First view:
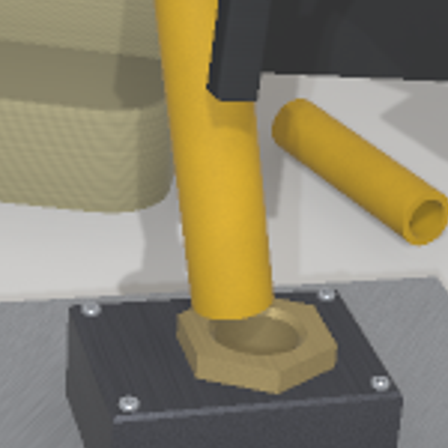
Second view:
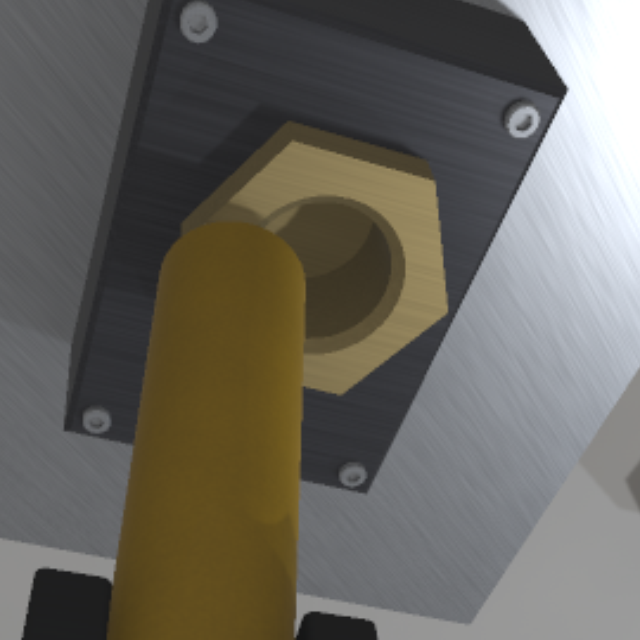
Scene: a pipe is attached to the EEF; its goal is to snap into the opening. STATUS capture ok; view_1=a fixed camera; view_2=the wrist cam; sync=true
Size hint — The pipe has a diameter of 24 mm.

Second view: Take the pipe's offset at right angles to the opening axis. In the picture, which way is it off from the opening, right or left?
left

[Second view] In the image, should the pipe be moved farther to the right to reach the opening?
Yes

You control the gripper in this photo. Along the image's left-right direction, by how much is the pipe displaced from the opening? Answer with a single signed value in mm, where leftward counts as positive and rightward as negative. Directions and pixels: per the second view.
+14.2 mm

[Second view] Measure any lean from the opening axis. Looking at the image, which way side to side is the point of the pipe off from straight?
Right

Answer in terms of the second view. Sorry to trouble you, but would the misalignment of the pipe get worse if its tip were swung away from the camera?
No

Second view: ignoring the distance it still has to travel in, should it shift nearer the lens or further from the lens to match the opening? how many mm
further from the lens, 2.8 mm

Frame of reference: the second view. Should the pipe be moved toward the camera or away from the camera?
away from the camera
